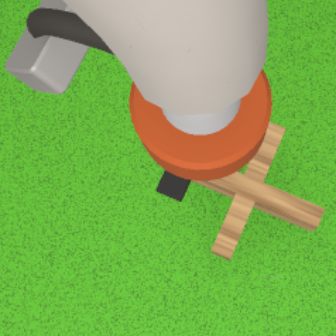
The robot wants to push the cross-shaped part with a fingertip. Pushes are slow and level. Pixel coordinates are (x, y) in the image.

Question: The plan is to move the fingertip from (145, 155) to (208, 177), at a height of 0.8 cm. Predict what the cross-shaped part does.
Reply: It slides along with almost no turn.
